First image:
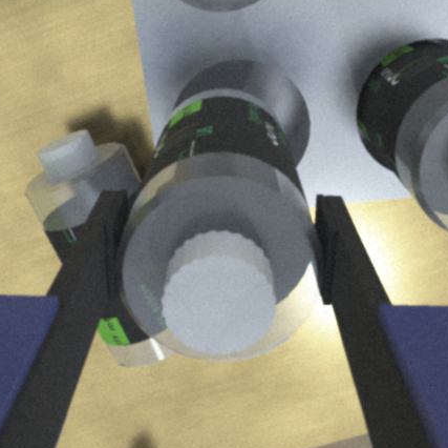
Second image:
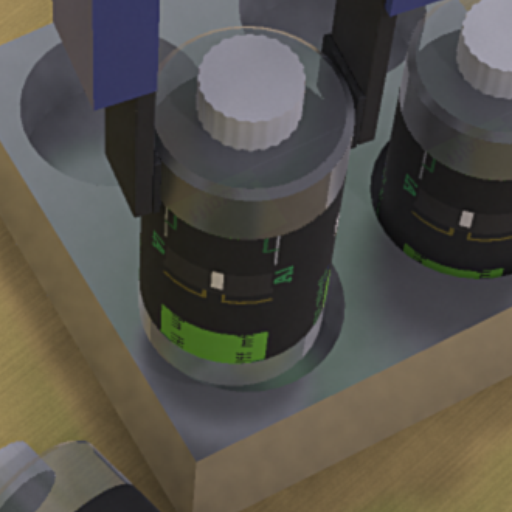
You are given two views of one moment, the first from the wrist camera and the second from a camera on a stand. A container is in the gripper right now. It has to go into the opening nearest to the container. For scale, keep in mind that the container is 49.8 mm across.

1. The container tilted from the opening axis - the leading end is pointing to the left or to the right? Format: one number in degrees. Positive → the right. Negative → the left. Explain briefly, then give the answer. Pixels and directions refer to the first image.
Leading end at (223, 150)
50 mm back along its center line: (221, 200)
If it were straight, that would be at (221, 200)
The difference has a component of 0.0 px to the left
At about 3.22 px/mm, that's 0.0 / 3.22 = 0.0 mm
Its tail end leans asin(0.0 / 50) = 0° that way
=> 0

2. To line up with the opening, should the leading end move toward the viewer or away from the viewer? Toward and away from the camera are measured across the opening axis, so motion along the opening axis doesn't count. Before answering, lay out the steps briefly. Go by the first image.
The first image: leading end at (223, 150), opening at (240, 129)
The second image: leading end at (230, 307), opening at (242, 300)
Let g be the gap along the axis, d the offset away from the first image's camera, and s the offset to the right in the first image
s ≈ -6.9 mm
In the first image it looks 7.6 mm out along the axis: 0.27 g + 0.96 d + 0.05 s = 7.6
In the second image it looks -2.0 mm out along the axis: 0.49 g - 0.75 d + 0.44 s = -2.0
Solving: g = 10.3 mm, d = 5.4 mm
=> toward
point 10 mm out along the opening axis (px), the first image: (240, 136)
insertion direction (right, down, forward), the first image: [0.02, -0.34, 0.94]
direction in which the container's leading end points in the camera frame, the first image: [0.02, -0.34, 0.94]
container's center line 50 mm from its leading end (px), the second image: (239, 211)
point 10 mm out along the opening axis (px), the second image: (244, 283)
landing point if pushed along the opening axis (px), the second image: (228, 325)
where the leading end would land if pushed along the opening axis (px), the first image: (223, 142)
